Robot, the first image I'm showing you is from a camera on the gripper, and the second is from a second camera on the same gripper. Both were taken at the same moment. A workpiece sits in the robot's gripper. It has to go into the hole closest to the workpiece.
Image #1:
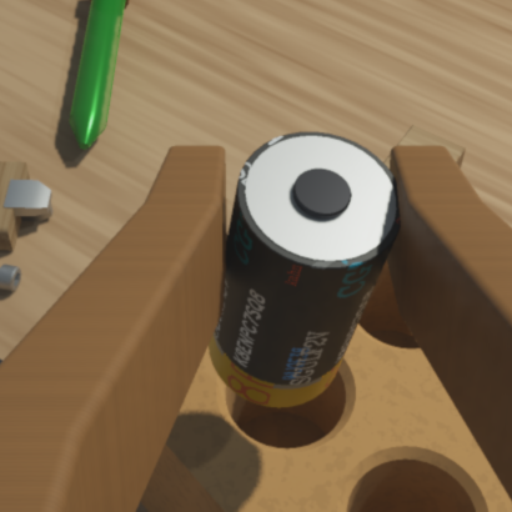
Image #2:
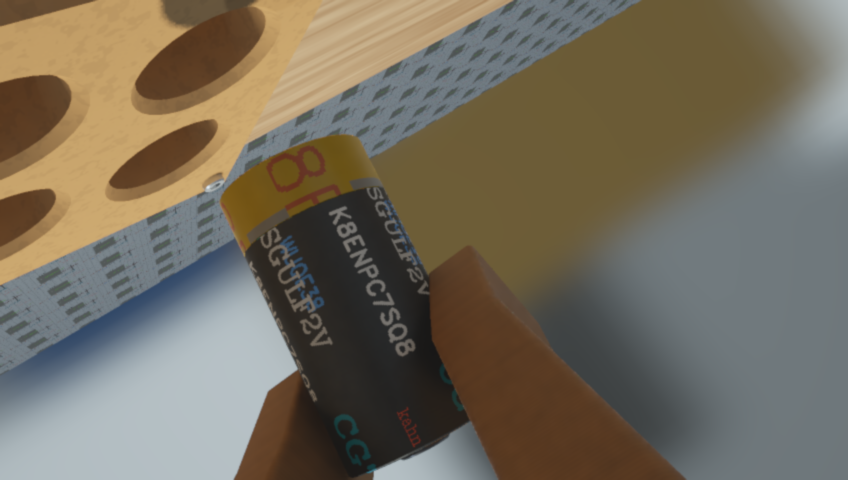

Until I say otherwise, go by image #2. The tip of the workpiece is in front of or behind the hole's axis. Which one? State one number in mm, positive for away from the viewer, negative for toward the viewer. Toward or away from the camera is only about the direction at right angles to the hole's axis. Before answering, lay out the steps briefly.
Image #2: tip at (290, 171), hole at (208, 63)
Image #1: tip at (274, 346), hole at (285, 388)
Let g be the gap along the axis, d the offset away from image #2's camera, and s the offset to the right in image #2
s ≈ 1.1 mm
In image #2 it looks 21.8 mm out along the axis: 0.92 g + 0.39 d = 21.8
In image #1 it looks 8.0 mm out along the axis: 0.51 g + 0.83 d + 0.22 s = 8.0
Solving: g = 26.7 mm, d = -7.0 mm
Answer: -7.0
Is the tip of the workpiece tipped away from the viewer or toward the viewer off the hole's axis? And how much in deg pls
Away, 3°
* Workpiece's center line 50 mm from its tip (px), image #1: (321, 195)
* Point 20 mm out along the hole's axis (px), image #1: (289, 338)
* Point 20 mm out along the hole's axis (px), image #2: (270, 153)
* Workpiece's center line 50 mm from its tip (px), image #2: (422, 440)
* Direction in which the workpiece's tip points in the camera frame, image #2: [-0.45, -0.88, 0.13]
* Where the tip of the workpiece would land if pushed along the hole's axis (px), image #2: (204, 46)
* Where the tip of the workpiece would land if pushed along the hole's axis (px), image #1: (271, 413)
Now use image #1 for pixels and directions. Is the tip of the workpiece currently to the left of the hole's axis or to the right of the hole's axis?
Left
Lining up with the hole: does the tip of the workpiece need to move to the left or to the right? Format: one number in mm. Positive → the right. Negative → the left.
2.8
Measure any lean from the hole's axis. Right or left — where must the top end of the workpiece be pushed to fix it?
It must be pushed to the left.
